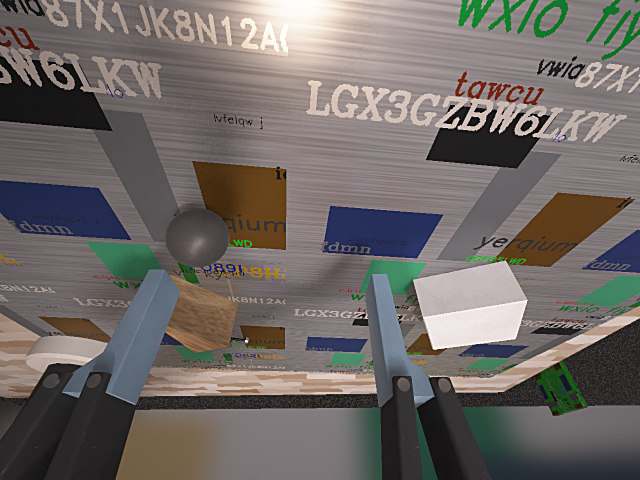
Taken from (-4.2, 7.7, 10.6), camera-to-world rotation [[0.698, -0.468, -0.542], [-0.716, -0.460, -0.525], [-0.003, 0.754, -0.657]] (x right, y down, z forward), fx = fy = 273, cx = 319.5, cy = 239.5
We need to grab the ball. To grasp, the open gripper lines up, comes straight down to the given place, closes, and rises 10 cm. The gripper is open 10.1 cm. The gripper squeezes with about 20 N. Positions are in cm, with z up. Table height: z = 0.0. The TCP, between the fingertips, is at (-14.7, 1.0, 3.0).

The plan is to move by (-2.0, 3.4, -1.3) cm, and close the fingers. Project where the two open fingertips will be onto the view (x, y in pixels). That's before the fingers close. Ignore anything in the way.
(102, 251) and (295, 255)

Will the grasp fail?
No
